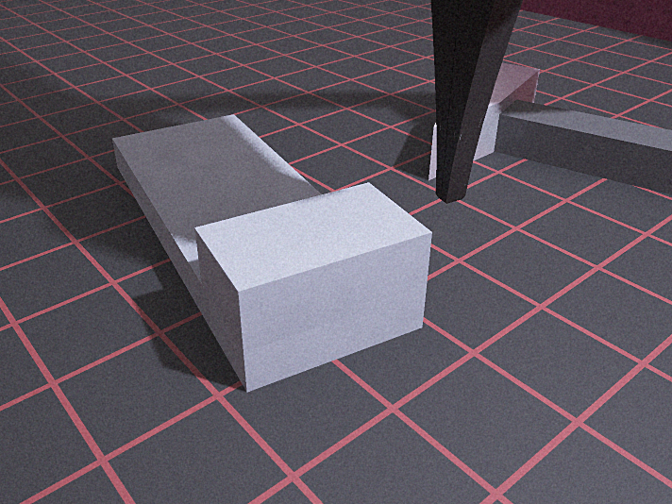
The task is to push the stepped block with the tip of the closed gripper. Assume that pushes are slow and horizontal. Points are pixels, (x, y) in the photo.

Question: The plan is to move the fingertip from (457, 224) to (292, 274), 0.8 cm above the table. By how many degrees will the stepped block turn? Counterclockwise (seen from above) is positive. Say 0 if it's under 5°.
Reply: -18
